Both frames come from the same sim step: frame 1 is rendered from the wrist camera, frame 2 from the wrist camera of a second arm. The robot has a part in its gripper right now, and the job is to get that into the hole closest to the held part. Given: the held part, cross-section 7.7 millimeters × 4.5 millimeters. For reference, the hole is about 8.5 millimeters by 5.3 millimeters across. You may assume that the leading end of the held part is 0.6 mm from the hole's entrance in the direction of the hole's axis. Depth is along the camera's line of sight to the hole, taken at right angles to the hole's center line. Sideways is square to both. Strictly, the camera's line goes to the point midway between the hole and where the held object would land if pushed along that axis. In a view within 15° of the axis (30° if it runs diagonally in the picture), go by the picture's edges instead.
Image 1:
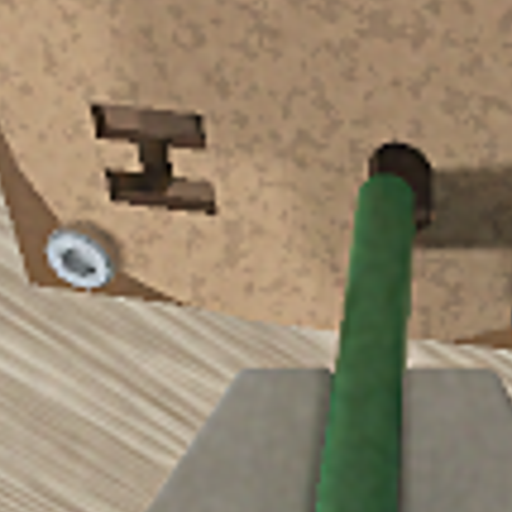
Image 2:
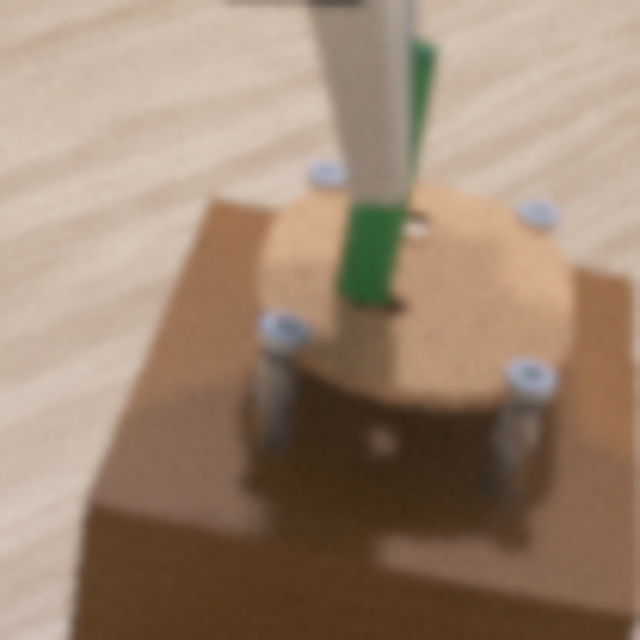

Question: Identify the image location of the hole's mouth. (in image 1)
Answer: [401, 188]
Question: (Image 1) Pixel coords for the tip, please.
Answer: [386, 215]
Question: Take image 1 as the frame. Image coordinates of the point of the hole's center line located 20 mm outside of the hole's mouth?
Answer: [325, 351]
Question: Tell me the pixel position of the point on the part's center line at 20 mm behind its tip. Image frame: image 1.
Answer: [370, 382]
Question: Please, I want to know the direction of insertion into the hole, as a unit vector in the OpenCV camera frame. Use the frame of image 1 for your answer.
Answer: [0.21, -0.62, 0.76]
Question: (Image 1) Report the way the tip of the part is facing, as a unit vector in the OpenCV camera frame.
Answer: [0.00, -0.62, 0.78]
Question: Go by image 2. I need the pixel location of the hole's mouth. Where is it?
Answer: [377, 302]
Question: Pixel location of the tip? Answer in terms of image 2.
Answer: [362, 289]
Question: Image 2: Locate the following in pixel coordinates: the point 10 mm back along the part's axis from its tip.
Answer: [374, 229]
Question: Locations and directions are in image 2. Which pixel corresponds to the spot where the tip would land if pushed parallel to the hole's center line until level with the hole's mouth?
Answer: [361, 294]
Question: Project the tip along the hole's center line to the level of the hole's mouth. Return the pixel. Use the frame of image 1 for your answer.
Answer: [388, 211]
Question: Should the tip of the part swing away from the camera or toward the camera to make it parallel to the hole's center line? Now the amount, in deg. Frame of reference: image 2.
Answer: toward, 12°
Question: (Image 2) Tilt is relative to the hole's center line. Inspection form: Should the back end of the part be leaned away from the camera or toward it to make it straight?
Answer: The back end should be leaned 12° away from the camera.
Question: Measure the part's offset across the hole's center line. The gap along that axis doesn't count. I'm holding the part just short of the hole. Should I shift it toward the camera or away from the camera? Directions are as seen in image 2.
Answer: I should shift it toward the camera.
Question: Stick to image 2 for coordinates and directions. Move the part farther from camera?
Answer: No
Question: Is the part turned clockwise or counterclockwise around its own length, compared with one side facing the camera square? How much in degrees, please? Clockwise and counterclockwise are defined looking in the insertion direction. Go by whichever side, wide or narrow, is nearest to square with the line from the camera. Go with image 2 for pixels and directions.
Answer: Hard to tell from this view: somewhere between 13° clockwise and 32° counterclockwise. A closer look or another angle would help.
